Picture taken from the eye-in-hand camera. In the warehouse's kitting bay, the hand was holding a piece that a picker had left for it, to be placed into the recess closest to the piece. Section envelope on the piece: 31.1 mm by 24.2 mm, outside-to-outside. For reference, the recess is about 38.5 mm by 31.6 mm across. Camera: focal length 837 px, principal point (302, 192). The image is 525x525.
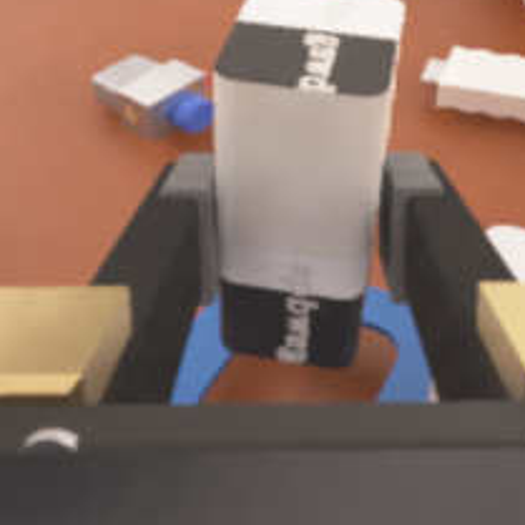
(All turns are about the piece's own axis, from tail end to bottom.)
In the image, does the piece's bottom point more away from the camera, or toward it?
away

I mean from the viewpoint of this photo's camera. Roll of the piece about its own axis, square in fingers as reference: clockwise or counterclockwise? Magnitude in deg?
clockwise, 10 degrees
